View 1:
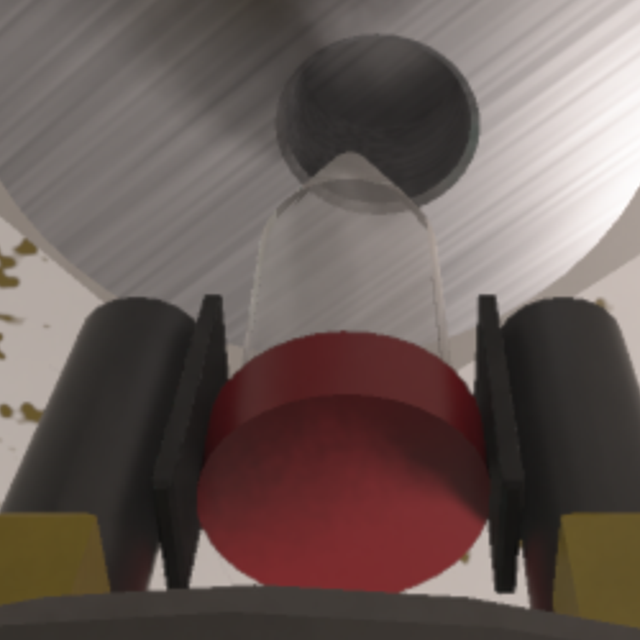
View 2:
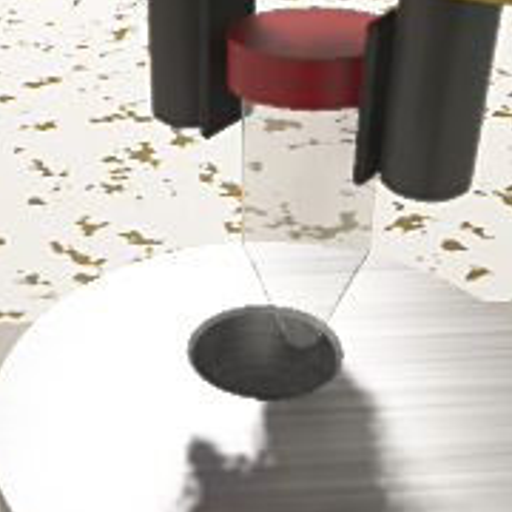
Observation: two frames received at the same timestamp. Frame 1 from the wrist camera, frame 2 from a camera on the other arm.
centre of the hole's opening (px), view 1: (377, 128)
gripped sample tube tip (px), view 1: (349, 169)
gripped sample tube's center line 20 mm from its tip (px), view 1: (348, 269)
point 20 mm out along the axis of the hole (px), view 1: (374, 219)
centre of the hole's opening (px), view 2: (264, 349)
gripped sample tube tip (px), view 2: (302, 338)
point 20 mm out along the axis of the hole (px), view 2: (268, 240)
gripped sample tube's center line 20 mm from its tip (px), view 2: (306, 228)
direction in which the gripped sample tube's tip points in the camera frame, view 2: [0.03, 0.84, 0.55]
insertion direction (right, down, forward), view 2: [0.01, 0.81, 0.58]
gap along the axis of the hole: 0.2 mm
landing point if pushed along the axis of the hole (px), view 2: (301, 339)
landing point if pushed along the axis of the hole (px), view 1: (350, 168)

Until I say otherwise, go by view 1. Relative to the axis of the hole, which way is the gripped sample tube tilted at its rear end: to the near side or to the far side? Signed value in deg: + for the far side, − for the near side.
1

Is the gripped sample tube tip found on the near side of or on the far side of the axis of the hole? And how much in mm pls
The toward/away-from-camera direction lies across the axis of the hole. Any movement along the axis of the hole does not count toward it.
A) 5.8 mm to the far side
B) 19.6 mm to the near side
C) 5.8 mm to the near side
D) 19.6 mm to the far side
A

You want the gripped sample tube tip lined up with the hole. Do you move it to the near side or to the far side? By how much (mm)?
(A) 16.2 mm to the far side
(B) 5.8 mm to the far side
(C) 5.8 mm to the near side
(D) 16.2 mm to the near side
C

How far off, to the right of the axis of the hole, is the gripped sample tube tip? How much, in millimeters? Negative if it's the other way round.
-3.2

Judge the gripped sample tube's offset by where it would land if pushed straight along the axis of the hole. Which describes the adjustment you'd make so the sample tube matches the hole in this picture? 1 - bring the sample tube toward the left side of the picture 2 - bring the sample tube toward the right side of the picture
2

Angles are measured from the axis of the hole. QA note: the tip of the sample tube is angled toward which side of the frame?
Left

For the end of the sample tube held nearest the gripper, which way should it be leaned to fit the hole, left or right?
left
